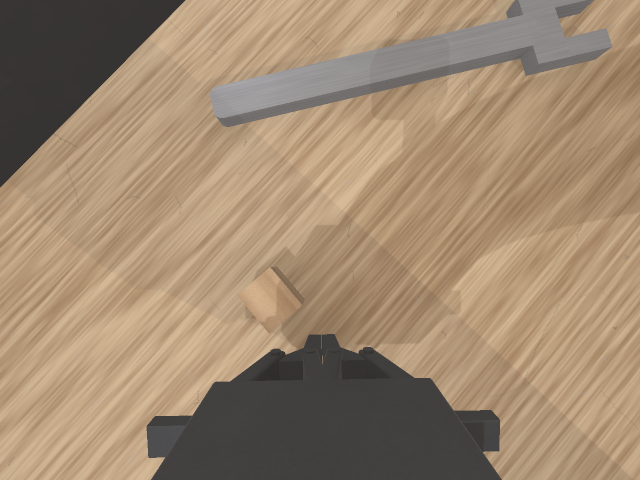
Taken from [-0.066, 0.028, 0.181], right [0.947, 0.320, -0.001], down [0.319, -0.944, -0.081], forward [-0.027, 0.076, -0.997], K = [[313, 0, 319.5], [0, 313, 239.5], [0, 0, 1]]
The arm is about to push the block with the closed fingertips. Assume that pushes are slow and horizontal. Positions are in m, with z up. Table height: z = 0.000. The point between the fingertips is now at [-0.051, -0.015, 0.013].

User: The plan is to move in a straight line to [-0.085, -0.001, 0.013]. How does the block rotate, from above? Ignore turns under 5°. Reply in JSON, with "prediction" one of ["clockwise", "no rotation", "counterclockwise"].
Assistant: {"prediction": "clockwise"}

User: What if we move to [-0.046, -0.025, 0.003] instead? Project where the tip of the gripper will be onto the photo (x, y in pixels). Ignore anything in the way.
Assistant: [324, 368]

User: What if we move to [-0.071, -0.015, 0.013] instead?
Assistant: [286, 339]

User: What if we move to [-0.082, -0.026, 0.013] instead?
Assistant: [259, 353]

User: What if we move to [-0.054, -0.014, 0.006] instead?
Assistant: [318, 344]
